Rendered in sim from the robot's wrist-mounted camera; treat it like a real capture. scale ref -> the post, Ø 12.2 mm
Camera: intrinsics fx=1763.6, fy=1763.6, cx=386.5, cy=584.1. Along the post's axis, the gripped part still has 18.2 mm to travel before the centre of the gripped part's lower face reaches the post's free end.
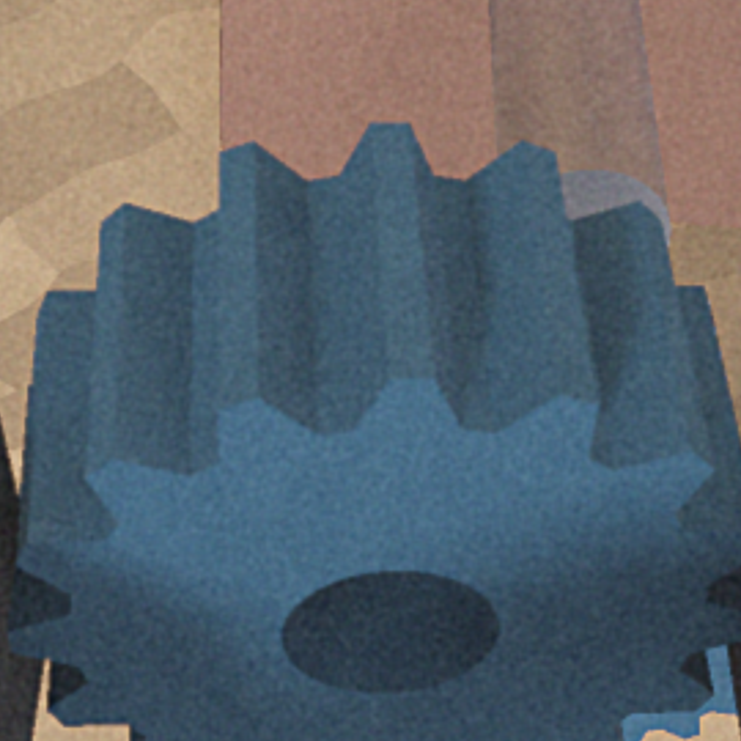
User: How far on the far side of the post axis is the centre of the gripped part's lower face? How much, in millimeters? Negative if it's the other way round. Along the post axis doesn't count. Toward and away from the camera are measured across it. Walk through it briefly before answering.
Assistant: Leading end at (373, 393), post at (585, 237)
Gap along the axis ≈ 18.2 mm
Pushed straight on, it lands at (376, 207)
Its miss has a component of 41.1 px nearer to the camera
Scale that way ≈ 10.97 px/mm
Offset = 41.1 / 10.97 = 3.7 mm
Answer: -3.7
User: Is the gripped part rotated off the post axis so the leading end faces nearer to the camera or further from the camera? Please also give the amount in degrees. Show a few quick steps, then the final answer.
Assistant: Leading end at (373, 393)
10 mm back along its center line: (382, 515)
If it were straight, that would be at (371, 511)
The difference has a component of 5.2 px further from the camera
At about 10.78 px/mm, that's 5.2 / 10.78 = 0.5 mm
Its tail end leans asin(0.5 / 10) = 3° that way, so its leading end points nearer to the camera
Answer: Nearer, 3 degrees
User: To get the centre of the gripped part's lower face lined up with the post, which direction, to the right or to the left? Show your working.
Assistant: Leading end at (373, 393), post at (585, 237)
Gap along the axis ≈ 18.2 mm
Pushed straight on, it lands at (376, 207)
Its miss has a component of 206.9 px to the left
Scale that way ≈ 14.1 px/mm
Offset = 206.9 / 14.1 = 14.7 mm
Answer: Right
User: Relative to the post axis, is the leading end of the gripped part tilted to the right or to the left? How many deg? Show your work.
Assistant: Leading end at (373, 393)
10 mm back along its center line: (382, 515)
If it were straight, that would be at (371, 511)
The difference has a component of 9.8 px to the right
At about 16.45 px/mm, that's 9.8 / 16.45 = 0.6 mm
Its tail end leans asin(0.6 / 10) = 3° that way, so its leading end points to the left
Answer: Left, 3 degrees
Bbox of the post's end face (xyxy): [500, 169, 670, 300]
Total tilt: 4 degrees
